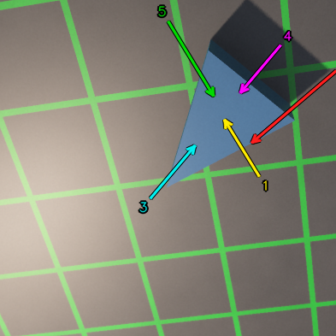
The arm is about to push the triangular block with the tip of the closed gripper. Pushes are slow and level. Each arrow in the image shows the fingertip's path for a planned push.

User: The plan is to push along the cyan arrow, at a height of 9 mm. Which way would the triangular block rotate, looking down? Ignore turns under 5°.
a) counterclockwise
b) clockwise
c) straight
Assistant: c
